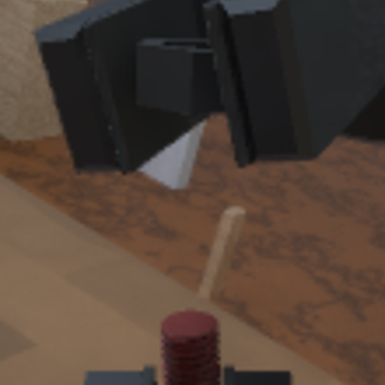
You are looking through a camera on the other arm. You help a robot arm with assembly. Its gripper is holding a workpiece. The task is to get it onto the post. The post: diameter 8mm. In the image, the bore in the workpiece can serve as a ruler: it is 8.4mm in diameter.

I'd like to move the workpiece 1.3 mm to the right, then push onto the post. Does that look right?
No. That move goes the wrong way. Tilt the workpiece's back end 4° to the left and 5° toward the viewer, pivoting on its leading end. Shift the workpiece 1.3 mm to the left. Then slide it straight on.

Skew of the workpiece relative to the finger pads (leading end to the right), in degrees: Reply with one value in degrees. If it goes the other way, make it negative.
-11

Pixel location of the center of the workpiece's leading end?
[194, 105]

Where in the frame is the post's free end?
[189, 322]

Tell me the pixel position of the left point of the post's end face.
[160, 323]

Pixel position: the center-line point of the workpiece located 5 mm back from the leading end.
[196, 61]

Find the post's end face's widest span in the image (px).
58 px

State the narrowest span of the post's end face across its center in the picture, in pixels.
27 px

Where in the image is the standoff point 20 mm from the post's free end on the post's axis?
[185, 177]

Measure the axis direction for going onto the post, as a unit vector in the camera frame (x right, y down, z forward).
[0.00, 0.89, 0.45]

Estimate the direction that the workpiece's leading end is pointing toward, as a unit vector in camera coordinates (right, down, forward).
[-0.06, 0.93, 0.36]

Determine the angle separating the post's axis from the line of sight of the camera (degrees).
62°

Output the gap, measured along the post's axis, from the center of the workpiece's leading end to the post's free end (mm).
28.7 mm

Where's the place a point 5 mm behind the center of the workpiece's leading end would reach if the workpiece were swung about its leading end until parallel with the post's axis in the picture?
[193, 61]

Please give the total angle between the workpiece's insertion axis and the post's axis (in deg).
7°
